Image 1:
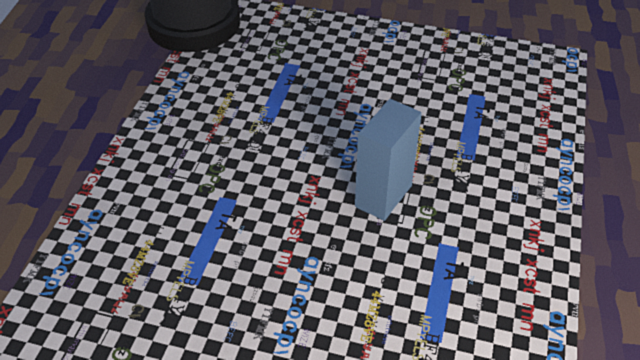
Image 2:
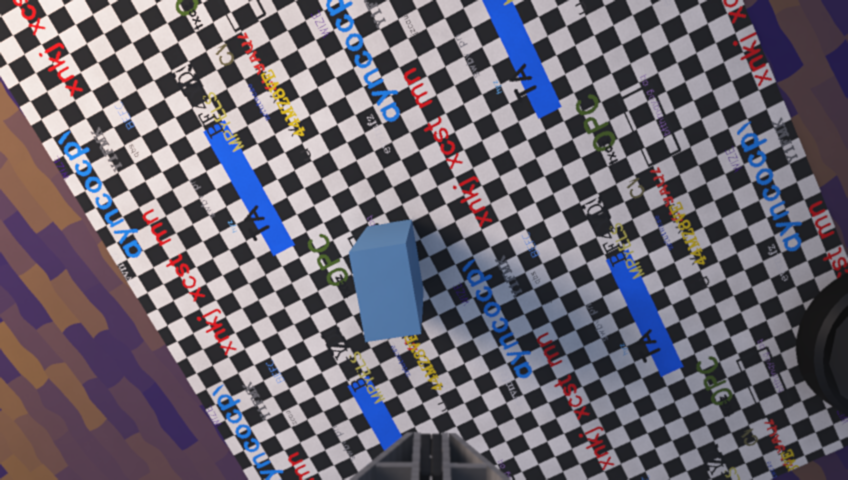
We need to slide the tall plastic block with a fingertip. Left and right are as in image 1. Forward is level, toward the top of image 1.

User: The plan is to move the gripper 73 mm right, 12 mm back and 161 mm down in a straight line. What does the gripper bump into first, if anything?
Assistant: Nothing
